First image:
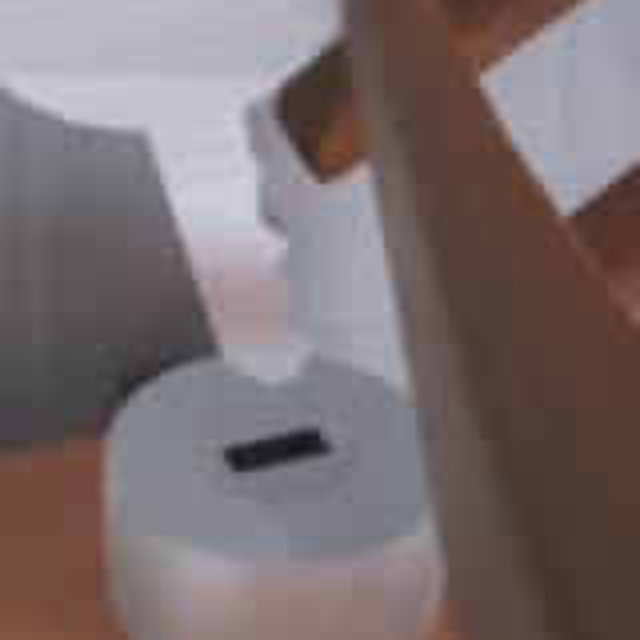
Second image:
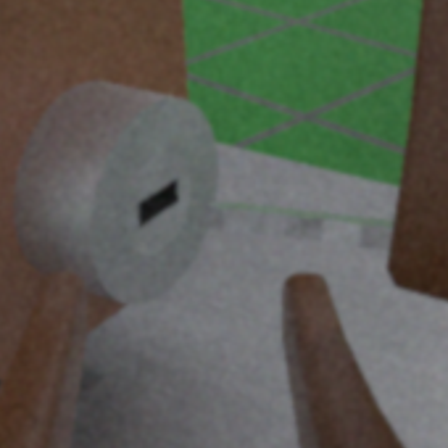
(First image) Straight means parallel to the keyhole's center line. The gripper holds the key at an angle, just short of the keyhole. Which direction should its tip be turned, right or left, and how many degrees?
Left, 15.3 degrees
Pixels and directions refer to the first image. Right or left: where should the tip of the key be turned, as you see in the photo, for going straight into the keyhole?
left
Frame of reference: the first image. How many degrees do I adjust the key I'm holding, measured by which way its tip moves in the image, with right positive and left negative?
-15.3°
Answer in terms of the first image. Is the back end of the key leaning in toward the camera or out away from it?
toward
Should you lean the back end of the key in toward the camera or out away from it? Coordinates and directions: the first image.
away
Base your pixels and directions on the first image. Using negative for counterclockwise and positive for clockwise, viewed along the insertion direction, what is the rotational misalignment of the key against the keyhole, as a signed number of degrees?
+20.0°
